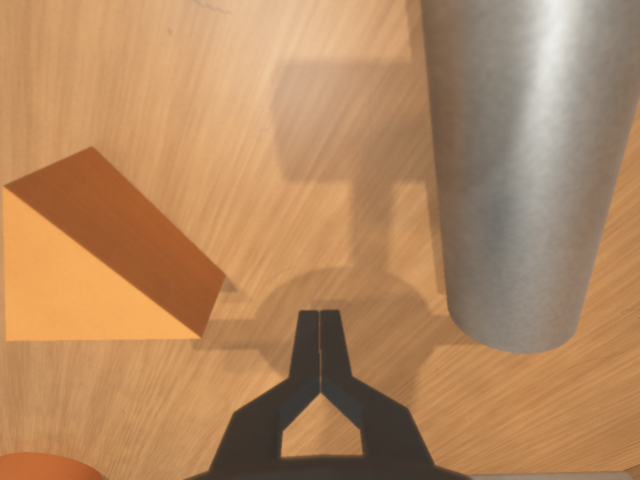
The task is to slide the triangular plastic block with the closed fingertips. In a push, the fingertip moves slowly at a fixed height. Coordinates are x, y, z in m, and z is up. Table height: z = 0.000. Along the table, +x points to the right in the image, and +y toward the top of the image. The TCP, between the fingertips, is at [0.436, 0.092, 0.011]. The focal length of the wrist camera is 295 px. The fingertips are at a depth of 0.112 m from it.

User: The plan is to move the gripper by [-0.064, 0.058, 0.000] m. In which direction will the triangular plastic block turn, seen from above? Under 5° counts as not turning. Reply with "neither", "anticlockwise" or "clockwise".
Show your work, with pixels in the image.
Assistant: The push goes from [319, 319] to [83, 173].
In the image, it goes mostly left.
The center of mass is at [110, 265]. Projected to the push's height, it's at [116, 258].
The push's line passes above the center of mass.
Pushing left, above the center of mass, turns it counterclockwise.
Answer: anticlockwise

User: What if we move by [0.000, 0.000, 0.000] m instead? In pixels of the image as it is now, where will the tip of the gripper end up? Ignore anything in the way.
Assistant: [319, 319]

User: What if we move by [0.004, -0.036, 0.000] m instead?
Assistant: [327, 374]

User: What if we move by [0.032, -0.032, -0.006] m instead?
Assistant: [388, 356]

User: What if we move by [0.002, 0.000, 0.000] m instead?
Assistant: [324, 319]
